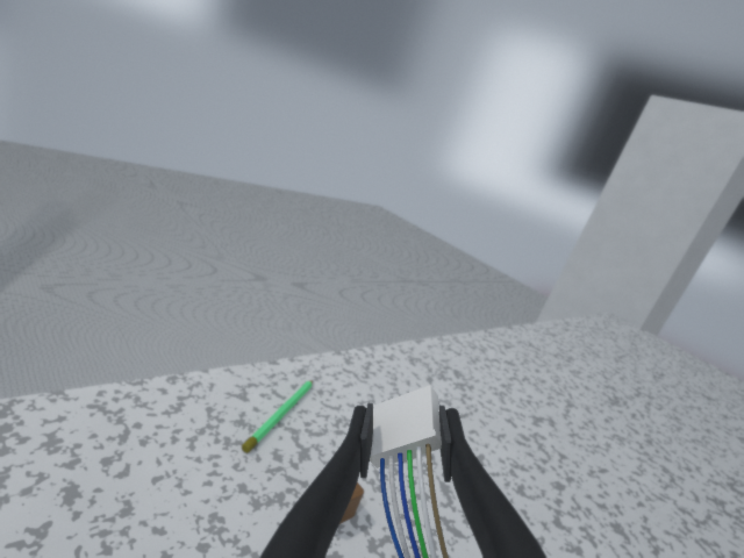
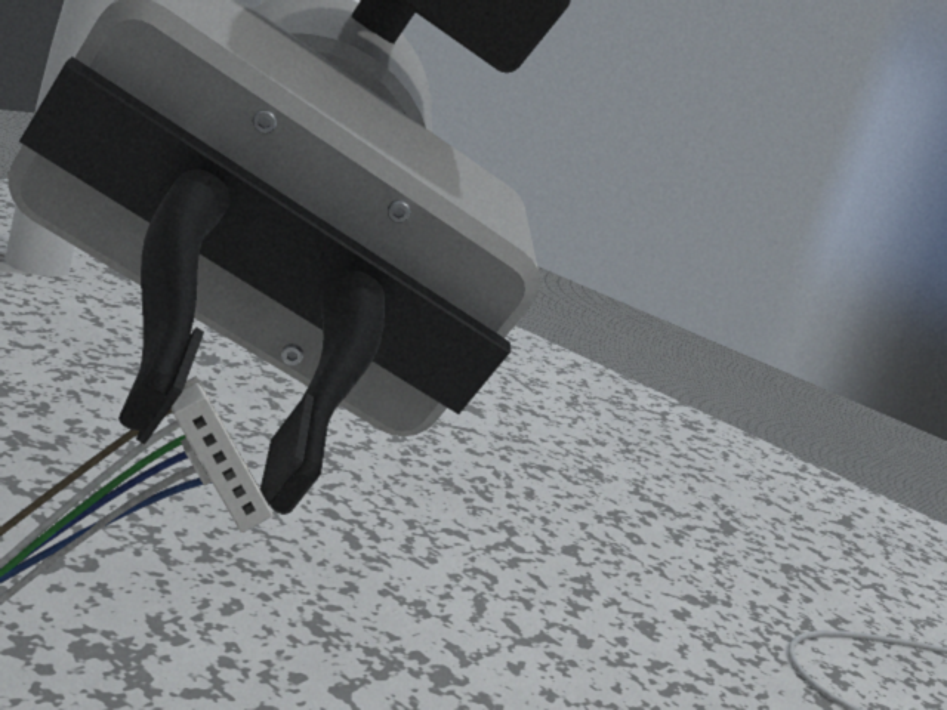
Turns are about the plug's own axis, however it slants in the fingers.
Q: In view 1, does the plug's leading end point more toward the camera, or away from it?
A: Away
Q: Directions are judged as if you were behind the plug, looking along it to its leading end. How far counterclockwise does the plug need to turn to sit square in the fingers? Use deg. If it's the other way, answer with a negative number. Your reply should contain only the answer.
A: -30
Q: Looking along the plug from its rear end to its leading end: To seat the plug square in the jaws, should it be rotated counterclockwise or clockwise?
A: Clockwise
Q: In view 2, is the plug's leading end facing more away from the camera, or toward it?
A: Toward
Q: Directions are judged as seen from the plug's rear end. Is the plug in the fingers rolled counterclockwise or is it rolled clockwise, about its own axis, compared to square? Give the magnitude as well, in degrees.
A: Counterclockwise, 30°
